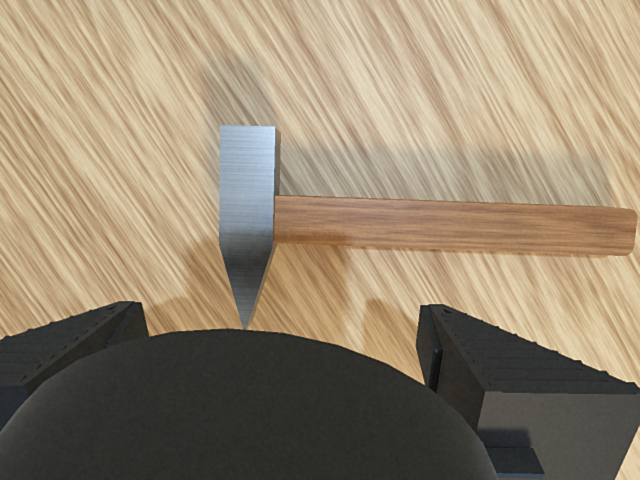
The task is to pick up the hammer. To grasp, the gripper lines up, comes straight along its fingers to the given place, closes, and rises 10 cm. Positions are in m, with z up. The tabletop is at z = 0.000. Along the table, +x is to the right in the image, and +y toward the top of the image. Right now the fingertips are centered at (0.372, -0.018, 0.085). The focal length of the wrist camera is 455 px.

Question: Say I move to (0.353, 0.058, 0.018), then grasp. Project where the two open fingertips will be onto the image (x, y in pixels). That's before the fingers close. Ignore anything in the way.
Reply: (156, 83) and (341, 83)

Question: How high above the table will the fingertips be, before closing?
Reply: 0.018 m

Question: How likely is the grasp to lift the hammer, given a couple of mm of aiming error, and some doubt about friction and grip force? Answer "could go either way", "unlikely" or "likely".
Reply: unlikely

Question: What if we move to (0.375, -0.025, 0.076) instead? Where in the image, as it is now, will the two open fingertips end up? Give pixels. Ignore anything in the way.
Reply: (171, 336) and (422, 339)

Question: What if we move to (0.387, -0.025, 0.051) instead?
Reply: (232, 312) and (443, 314)

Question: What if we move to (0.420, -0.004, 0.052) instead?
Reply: (326, 253) and (546, 255)
